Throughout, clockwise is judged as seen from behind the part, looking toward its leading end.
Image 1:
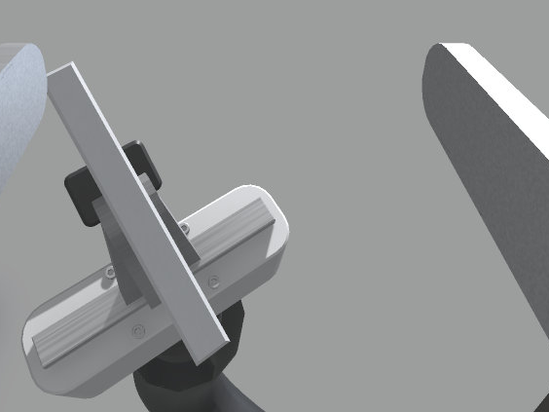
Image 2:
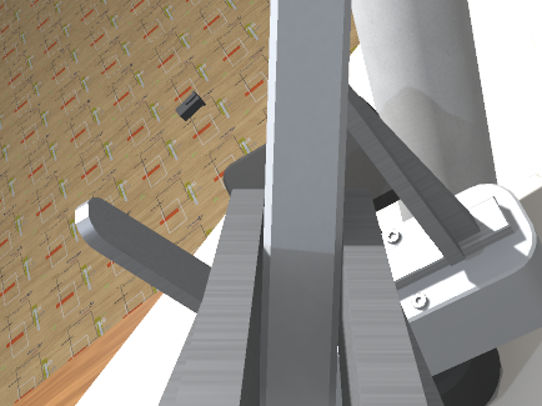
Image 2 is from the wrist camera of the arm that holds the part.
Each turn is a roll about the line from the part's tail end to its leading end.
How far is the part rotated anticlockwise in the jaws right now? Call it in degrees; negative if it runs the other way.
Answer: -2.0

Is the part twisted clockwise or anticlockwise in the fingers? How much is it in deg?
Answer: 2.0° clockwise
